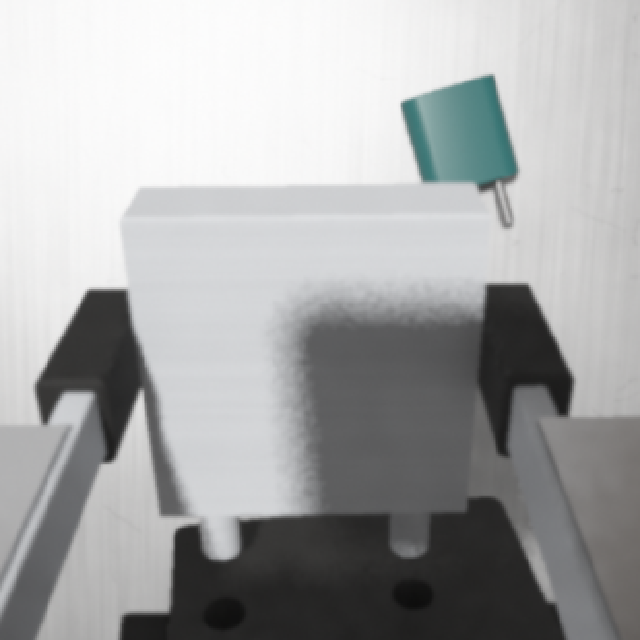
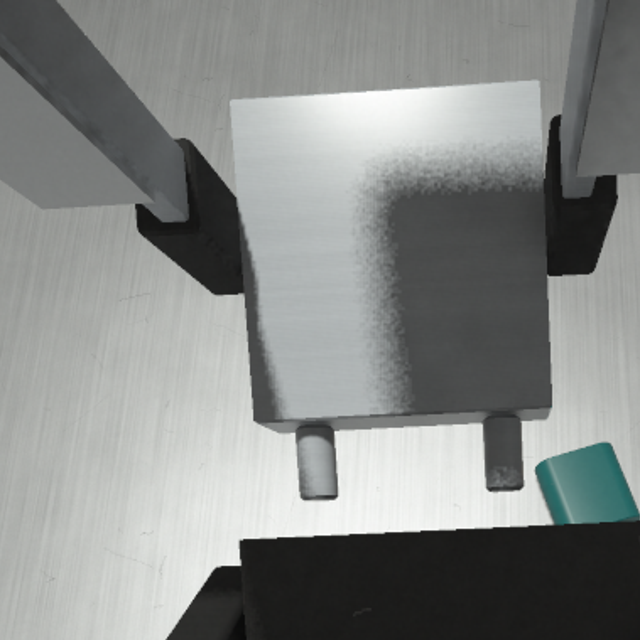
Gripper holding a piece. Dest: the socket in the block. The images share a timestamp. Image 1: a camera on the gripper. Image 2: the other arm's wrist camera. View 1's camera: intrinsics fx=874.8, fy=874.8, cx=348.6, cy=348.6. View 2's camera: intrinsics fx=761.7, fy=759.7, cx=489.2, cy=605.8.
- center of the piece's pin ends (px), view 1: (315, 547)
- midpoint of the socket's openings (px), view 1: (320, 603)
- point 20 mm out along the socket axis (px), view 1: (317, 507)
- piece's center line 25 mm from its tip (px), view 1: (312, 421)
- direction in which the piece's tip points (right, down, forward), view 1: [0.00, 0.87, 0.49]
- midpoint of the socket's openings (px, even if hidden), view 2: (413, 532)
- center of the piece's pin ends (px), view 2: (412, 495)
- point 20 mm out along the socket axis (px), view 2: (405, 402)
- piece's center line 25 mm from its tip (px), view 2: (403, 340)
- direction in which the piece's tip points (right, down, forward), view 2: [0.05, 0.99, 0.09]
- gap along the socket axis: 0.61 cm
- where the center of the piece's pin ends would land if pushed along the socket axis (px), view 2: (414, 532)
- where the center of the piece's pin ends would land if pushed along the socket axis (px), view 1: (316, 574)
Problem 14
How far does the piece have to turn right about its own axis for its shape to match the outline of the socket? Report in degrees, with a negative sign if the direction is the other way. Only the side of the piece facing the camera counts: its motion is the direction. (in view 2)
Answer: 7
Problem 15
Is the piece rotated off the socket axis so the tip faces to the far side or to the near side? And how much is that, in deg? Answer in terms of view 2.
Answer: 0°
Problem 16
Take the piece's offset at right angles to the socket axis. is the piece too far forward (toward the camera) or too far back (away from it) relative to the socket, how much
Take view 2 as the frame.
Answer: too far back, 6.6 mm
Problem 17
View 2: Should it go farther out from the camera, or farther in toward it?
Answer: Farther in toward the camera, 6.6 mm.
